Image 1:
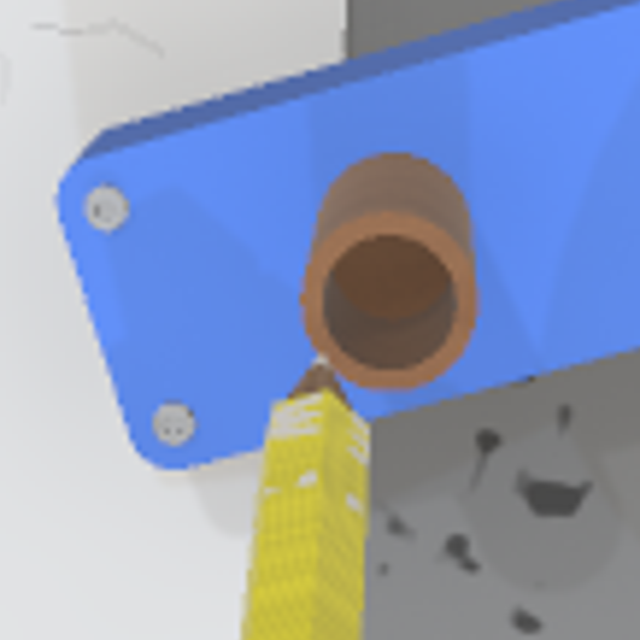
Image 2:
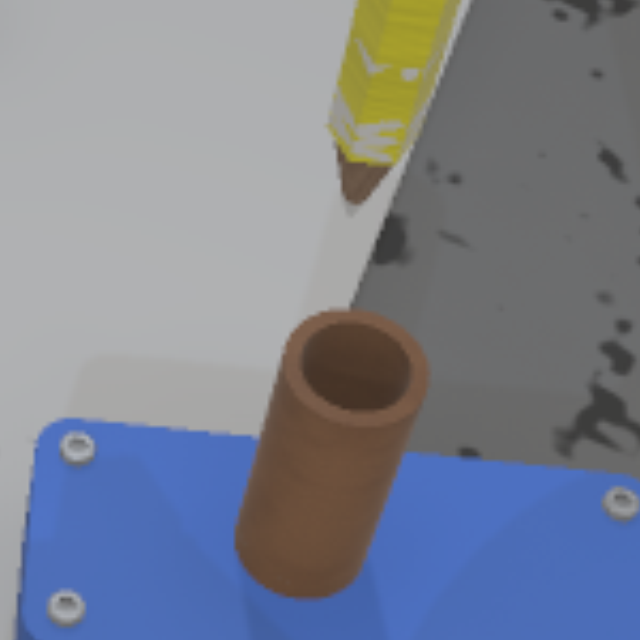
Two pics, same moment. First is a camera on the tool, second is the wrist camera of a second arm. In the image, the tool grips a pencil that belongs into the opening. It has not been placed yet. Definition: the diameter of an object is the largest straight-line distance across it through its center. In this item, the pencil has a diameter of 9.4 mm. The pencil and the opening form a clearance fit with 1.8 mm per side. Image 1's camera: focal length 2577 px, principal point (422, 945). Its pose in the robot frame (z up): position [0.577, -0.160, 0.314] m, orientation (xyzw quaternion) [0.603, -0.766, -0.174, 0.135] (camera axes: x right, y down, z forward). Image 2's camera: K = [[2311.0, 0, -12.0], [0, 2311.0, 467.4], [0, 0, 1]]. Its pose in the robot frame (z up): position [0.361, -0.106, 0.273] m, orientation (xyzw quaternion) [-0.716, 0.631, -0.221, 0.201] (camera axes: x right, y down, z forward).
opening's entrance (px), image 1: (389, 303)
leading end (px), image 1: (321, 360)
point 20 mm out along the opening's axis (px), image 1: (386, 349)
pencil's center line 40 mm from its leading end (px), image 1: (304, 574)
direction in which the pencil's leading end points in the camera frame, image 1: [0.00, -0.59, 0.81]
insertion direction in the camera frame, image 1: [0.00, -0.43, 0.90]
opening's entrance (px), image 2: (356, 366)
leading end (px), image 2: (349, 212)
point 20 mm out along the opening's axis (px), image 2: (391, 255)
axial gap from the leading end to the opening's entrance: 24.6 mm
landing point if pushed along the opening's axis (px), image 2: (309, 351)
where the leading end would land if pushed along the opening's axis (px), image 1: (331, 303)

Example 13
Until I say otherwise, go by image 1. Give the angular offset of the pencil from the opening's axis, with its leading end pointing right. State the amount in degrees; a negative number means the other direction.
0

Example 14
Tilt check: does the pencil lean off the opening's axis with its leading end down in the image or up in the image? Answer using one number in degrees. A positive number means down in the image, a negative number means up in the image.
-11

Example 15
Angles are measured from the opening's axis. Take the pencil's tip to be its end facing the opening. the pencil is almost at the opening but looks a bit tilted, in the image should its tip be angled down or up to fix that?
its tip should be angled down.

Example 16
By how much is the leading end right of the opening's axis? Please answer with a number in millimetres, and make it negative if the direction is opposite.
-5.6

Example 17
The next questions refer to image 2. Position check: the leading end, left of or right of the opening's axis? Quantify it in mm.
left, 5.6 mm

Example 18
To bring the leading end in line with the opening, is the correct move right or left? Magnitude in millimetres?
right, 5.6 mm
